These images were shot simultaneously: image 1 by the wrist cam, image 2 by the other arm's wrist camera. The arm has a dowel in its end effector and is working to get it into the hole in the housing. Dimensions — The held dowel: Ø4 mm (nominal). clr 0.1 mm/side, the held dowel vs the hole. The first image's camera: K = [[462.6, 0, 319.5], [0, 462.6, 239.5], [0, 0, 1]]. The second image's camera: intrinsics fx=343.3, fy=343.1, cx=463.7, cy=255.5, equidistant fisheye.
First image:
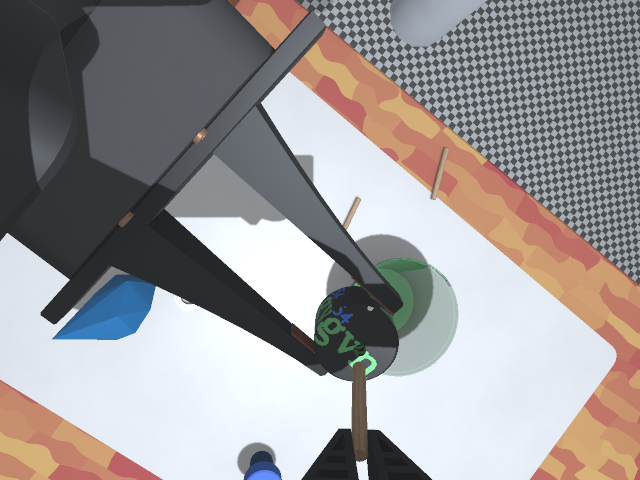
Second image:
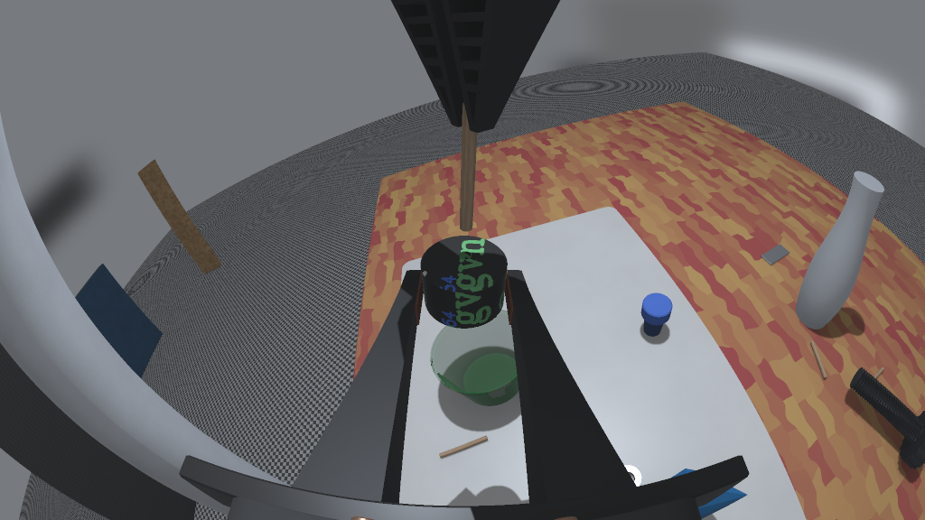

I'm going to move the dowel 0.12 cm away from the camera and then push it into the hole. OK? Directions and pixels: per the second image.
Not yet. Swing the dowel's tail end 3 deg away from the camera, pivoting on its leading end. Then make that move, and slide it straight in.
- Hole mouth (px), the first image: (359, 350)
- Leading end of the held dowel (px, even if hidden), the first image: (359, 366)
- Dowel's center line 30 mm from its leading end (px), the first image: (359, 428)
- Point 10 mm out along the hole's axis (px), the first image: (361, 366)
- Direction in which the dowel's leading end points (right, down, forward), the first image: [0.08, -0.25, 0.97]
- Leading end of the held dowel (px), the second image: (466, 228)
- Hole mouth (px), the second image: (465, 255)
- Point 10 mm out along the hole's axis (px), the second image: (465, 230)
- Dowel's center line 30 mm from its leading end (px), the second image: (469, 137)
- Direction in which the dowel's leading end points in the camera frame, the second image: [-0.03, 0.74, 0.67]
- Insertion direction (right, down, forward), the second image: [0.01, 0.78, 0.63]
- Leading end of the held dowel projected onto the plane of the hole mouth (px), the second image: (466, 257)
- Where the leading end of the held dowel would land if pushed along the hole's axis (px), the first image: (356, 348)
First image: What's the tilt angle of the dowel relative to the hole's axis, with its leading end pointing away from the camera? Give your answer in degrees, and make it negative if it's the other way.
1
